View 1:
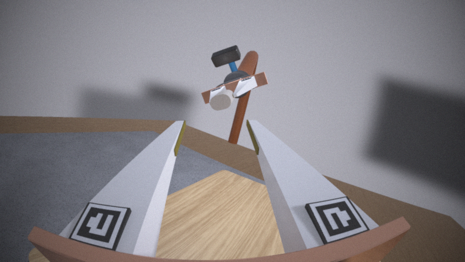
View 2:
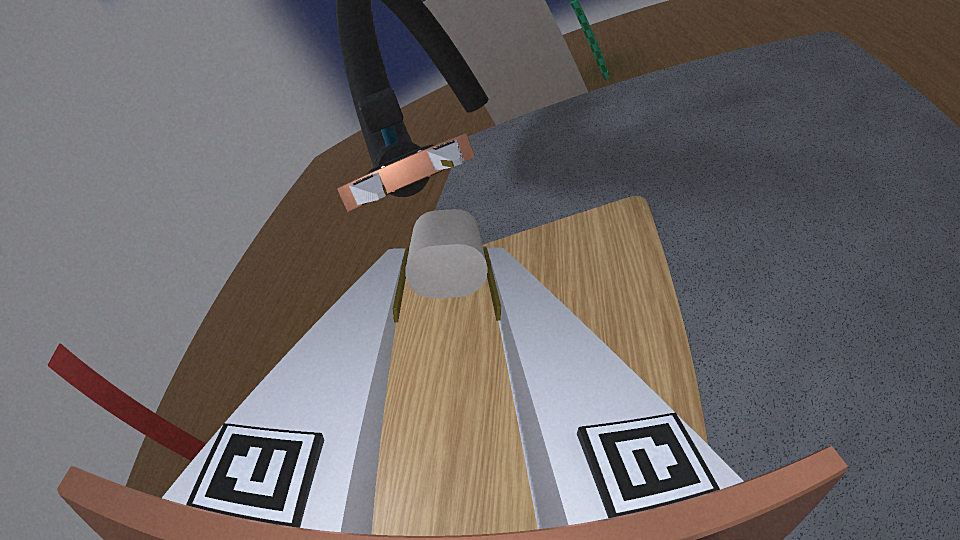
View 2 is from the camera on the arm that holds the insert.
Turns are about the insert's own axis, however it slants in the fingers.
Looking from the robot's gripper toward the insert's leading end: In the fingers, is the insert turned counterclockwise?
yes
